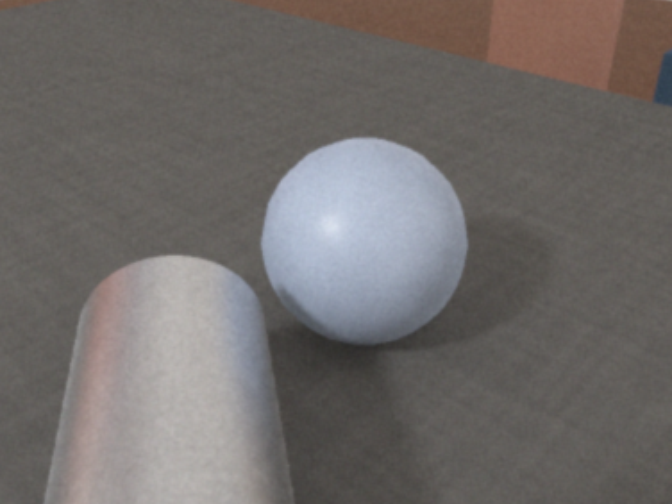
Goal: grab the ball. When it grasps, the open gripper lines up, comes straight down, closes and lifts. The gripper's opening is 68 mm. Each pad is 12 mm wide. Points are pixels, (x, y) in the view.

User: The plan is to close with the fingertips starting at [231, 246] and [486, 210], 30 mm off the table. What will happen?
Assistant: It's held firmly, and lifts cleanly.
